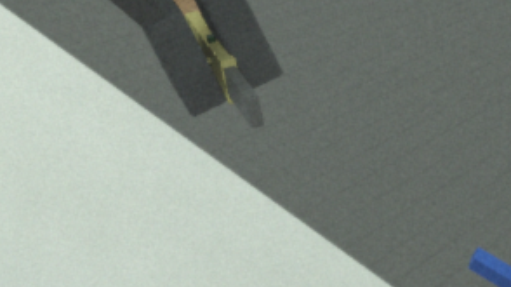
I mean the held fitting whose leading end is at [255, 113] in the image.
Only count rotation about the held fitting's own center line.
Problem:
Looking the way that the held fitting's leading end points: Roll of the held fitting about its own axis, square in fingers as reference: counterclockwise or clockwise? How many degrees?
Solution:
14° counterclockwise
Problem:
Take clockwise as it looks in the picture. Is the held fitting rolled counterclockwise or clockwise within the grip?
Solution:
clockwise
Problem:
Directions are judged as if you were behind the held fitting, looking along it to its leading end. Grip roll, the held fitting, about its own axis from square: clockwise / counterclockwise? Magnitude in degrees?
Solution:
14° counterclockwise
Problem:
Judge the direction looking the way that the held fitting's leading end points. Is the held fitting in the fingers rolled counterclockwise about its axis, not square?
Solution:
yes
